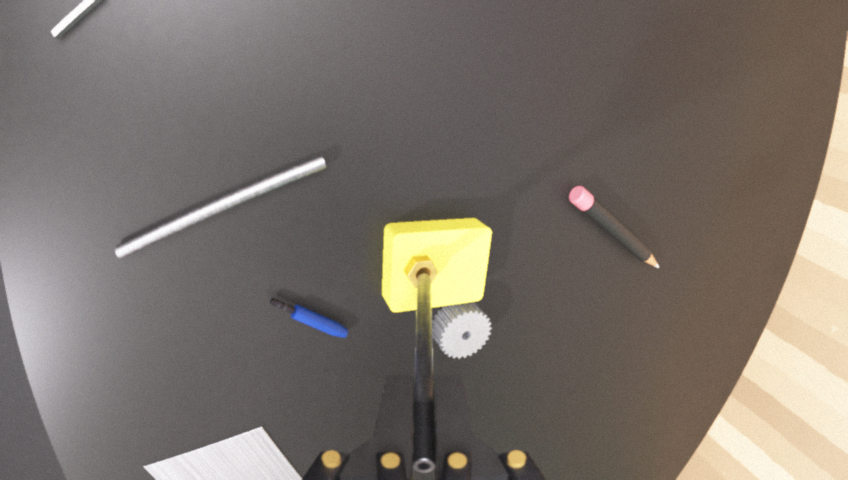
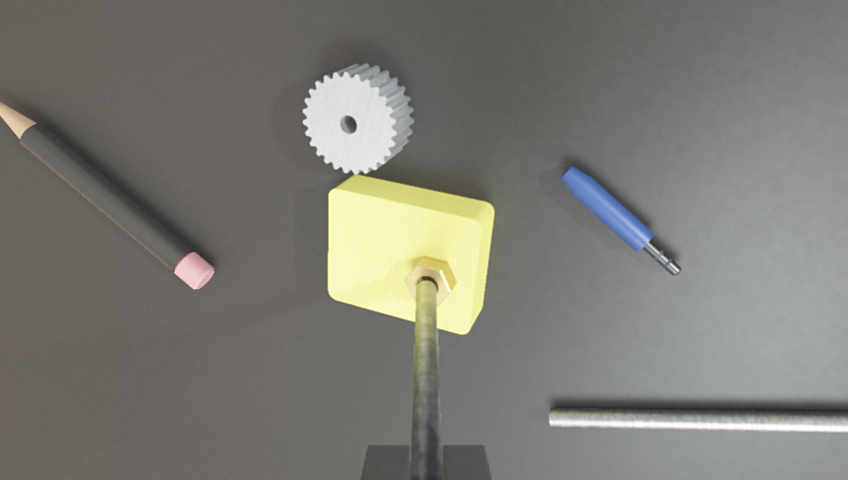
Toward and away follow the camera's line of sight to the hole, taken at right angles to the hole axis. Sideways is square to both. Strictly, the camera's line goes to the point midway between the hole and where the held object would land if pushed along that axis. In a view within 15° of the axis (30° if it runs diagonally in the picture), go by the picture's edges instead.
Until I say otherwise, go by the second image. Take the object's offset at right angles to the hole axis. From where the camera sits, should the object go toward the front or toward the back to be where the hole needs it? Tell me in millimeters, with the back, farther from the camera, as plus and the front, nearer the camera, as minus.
+1 mm

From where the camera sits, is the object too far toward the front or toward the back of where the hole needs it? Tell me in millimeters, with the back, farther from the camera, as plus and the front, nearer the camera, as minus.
-1 mm

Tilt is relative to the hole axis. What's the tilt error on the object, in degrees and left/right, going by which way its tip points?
17° left

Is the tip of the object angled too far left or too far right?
Too far left

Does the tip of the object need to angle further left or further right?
Further right

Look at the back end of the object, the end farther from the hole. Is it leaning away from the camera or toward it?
Toward it

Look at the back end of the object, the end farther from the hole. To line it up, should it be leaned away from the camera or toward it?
Away
